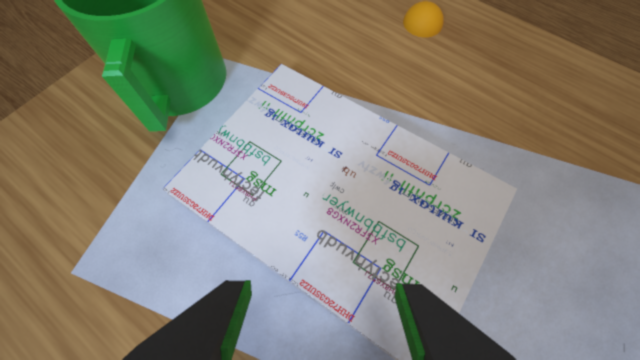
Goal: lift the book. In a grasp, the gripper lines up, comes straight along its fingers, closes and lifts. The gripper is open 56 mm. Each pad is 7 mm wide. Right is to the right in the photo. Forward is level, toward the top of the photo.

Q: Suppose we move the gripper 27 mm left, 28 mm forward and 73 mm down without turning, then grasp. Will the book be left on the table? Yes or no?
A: Yes
